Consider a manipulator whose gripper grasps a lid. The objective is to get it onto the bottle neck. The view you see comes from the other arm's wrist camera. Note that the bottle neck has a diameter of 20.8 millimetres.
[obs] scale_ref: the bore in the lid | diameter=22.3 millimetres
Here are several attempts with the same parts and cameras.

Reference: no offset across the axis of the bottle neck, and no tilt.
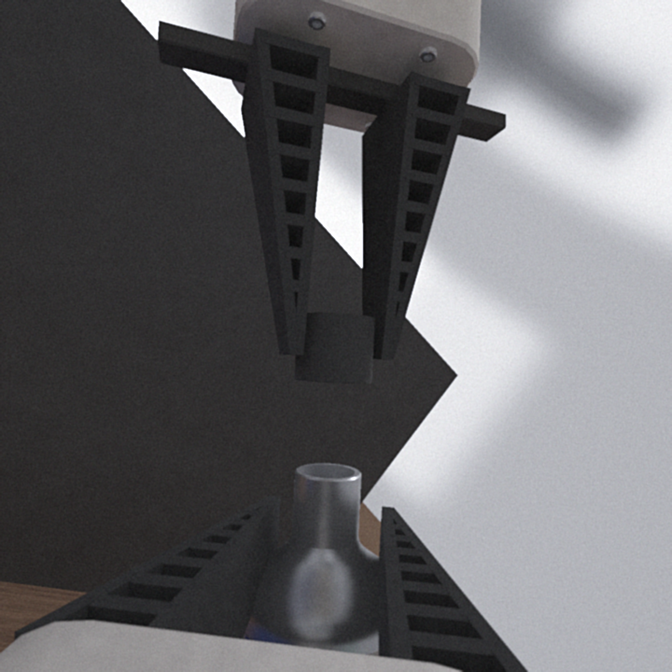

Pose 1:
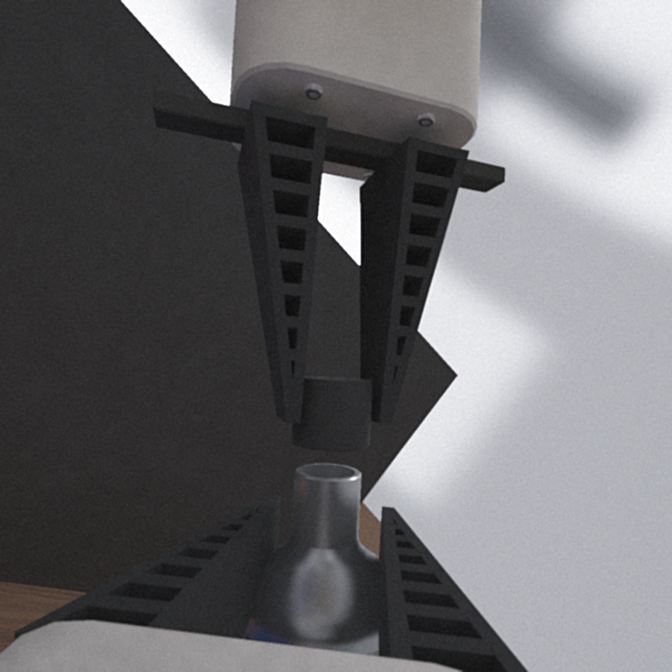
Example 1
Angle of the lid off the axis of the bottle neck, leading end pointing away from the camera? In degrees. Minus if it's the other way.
0
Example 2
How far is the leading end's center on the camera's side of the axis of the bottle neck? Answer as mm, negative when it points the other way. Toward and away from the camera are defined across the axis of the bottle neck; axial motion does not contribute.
-0.1
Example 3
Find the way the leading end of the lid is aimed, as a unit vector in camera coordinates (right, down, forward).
[-0.05, 1.00, -0.06]

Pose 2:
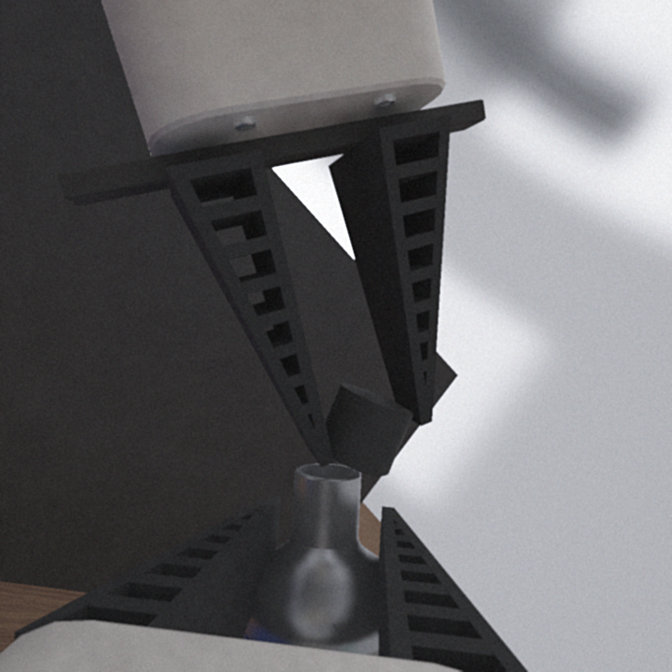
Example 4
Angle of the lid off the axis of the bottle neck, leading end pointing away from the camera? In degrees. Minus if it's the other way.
4
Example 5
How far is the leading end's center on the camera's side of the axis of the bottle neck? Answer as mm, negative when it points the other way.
-2.4
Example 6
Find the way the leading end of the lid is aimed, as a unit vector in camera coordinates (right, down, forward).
[-0.37, 0.93, 0.01]

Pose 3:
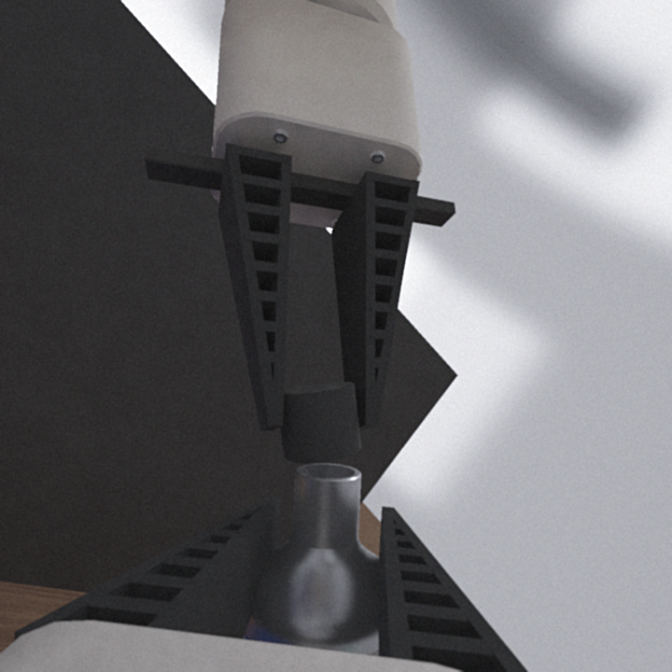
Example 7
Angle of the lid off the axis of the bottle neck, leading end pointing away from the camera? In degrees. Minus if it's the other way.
3
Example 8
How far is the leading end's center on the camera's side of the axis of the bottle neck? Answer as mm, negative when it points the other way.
-1.0
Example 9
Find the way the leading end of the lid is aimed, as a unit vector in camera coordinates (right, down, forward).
[0.11, 0.99, -0.01]

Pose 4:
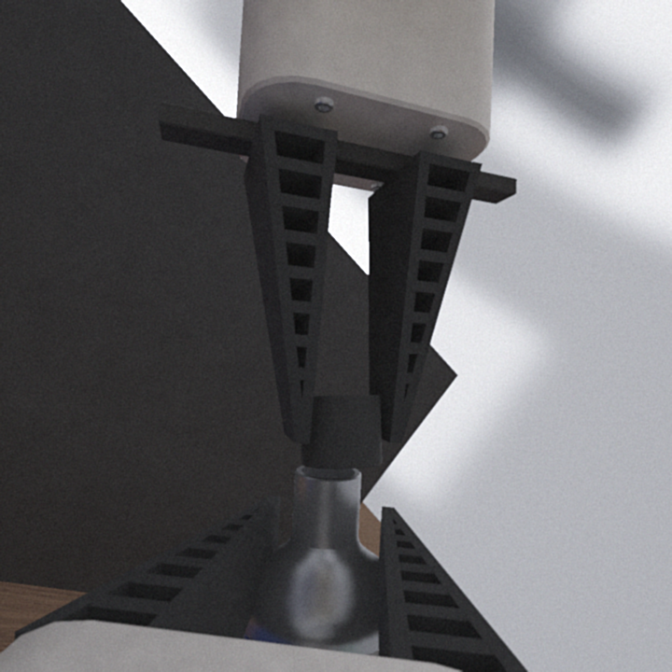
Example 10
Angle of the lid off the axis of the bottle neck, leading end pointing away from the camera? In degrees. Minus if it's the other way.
-6
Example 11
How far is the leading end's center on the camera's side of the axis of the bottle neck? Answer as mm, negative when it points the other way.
3.3
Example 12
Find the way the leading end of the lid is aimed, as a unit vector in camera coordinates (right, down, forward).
[0.02, 0.99, -0.16]

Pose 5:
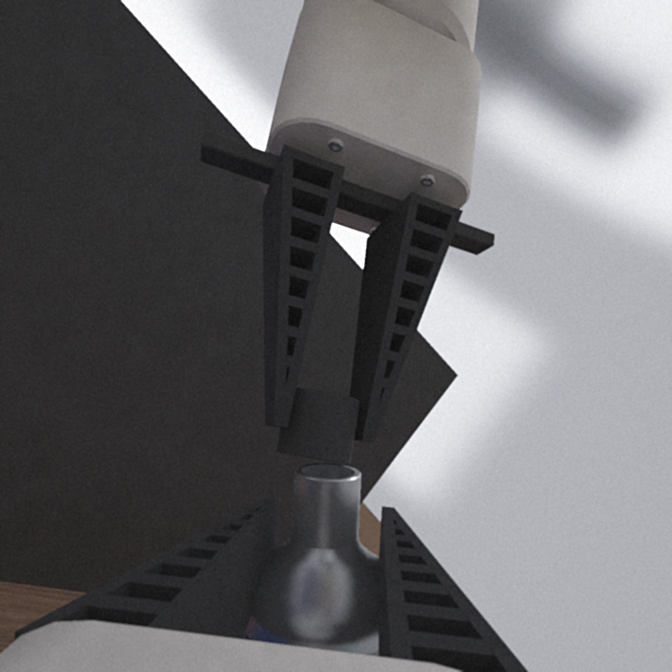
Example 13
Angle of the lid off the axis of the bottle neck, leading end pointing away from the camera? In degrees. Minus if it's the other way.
-11
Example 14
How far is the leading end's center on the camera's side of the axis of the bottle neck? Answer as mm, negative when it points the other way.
-4.8
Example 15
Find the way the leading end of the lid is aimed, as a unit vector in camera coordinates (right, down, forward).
[-0.16, 0.95, -0.25]

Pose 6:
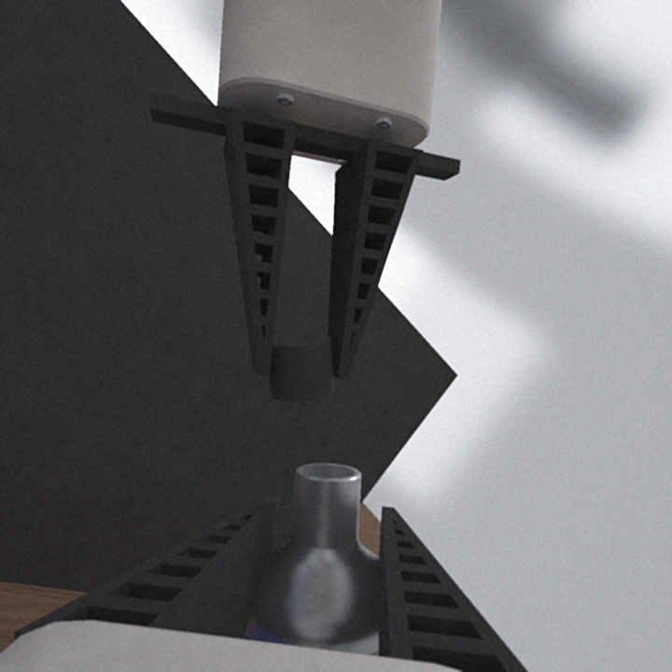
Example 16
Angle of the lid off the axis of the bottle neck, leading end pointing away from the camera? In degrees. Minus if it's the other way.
12
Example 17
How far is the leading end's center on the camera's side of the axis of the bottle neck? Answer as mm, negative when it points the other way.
-31.8
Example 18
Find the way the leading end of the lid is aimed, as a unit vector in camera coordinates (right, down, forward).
[0.06, 0.99, 0.16]

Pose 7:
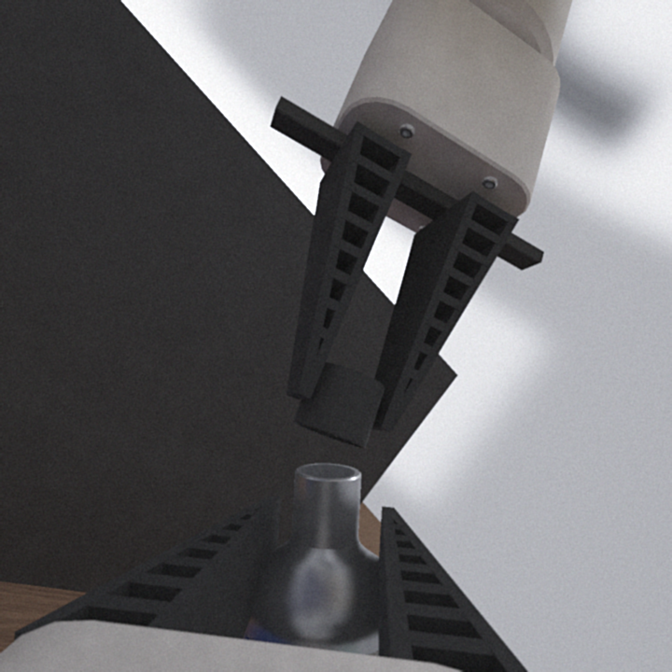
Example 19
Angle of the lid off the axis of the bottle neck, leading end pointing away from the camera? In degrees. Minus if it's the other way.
-13
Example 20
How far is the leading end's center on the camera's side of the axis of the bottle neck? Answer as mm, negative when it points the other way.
-2.4
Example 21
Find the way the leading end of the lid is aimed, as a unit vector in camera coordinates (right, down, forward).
[-0.34, 0.90, -0.27]
